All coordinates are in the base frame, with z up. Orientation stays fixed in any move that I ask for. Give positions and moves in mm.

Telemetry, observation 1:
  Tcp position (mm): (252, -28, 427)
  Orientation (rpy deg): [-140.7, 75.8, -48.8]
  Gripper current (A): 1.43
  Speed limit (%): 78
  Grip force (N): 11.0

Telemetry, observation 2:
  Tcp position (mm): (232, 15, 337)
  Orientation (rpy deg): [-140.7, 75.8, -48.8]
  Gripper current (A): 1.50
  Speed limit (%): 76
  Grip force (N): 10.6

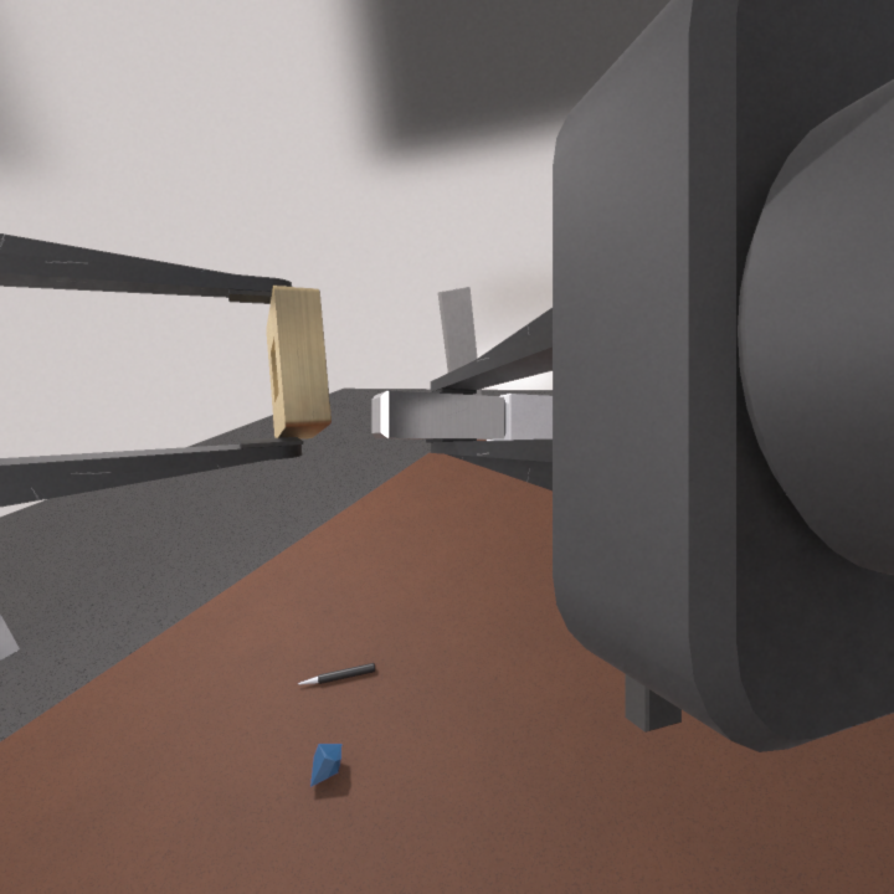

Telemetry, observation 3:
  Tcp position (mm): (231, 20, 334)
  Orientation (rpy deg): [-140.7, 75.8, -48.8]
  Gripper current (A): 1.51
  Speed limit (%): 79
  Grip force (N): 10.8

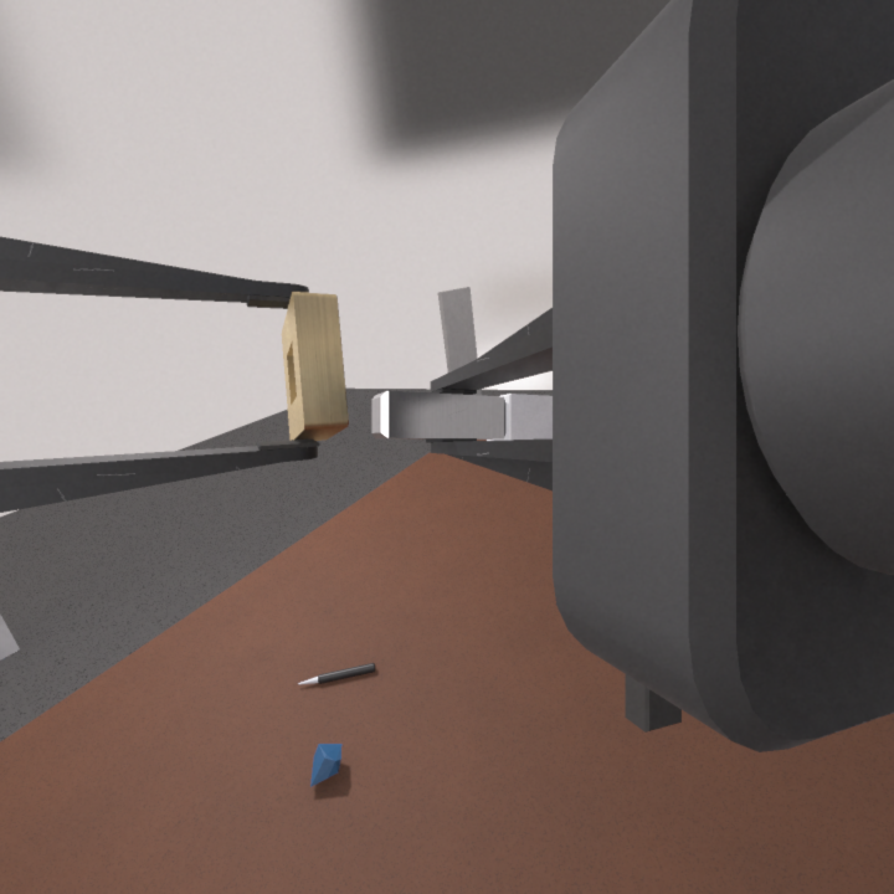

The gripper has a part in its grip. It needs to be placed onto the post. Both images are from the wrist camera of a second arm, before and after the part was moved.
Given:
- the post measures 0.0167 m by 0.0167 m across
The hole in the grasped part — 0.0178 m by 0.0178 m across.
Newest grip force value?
10.8 N

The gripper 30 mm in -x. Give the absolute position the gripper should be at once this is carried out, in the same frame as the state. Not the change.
(201, 20, 334)

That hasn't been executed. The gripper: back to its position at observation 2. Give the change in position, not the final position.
(1, -5, 3)
